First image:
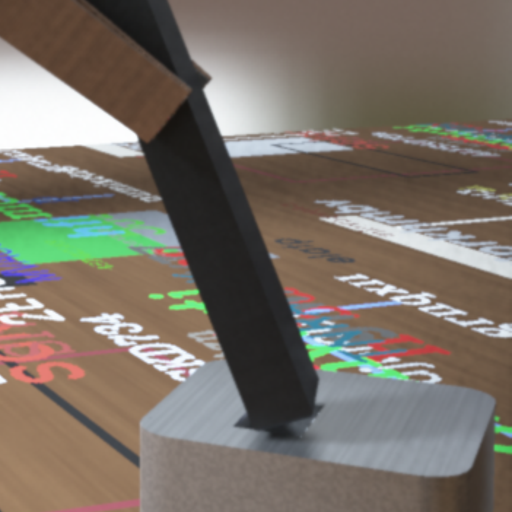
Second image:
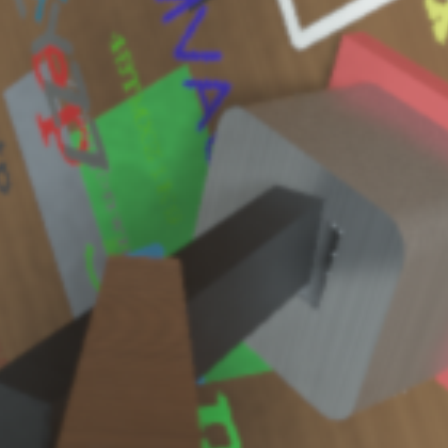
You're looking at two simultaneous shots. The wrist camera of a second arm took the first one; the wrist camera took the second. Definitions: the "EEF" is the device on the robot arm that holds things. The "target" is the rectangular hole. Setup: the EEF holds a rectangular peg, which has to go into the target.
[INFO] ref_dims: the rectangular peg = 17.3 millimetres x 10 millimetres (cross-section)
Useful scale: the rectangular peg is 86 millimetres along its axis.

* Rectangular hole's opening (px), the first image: [280, 414]
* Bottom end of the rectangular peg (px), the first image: [288, 407]
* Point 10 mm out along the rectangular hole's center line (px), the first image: [280, 357]
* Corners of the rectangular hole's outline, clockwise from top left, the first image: [262, 395], [323, 403], [299, 435], [235, 426]
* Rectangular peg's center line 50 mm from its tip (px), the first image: [177, 128]
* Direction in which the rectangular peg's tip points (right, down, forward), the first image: [0.37, 0.93, -0.01]
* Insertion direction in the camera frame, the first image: [0.01, 1.00, 0.09]
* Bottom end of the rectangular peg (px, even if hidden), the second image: [294, 232]
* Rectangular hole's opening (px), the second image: [309, 257]
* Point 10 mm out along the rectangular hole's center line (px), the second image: [271, 269]
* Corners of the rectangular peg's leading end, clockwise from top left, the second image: [279, 187], [322, 200], [309, 276], [268, 263]
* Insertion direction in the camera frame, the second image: [0.76, -0.22, 0.61]
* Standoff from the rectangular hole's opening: 3.1 mm
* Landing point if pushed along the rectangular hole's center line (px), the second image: [306, 228]
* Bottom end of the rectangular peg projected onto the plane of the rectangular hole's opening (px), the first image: [288, 425]
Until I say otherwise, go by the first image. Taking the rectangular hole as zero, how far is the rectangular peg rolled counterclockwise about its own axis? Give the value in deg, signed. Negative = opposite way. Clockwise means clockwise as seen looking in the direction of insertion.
9
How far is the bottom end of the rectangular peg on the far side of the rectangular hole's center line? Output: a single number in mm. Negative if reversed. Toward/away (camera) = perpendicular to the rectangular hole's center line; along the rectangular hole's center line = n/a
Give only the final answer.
-5.4
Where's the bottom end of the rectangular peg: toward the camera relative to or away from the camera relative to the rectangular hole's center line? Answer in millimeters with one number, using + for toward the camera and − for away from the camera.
5.4
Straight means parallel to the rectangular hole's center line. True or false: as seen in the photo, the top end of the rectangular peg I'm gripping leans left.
True
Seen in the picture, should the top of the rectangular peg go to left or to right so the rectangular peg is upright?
right
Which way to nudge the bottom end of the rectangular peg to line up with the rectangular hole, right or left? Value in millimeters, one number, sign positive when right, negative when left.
-1.4
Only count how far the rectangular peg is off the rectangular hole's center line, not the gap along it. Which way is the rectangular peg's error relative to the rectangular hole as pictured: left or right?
Right
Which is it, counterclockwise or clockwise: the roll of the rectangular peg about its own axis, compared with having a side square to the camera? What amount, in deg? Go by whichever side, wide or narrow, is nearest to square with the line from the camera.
Clockwise, 11 degrees
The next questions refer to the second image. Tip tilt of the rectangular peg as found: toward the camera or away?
As found, the tip is tilted 19° away from the camera.
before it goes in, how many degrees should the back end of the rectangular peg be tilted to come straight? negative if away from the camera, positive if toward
-19°
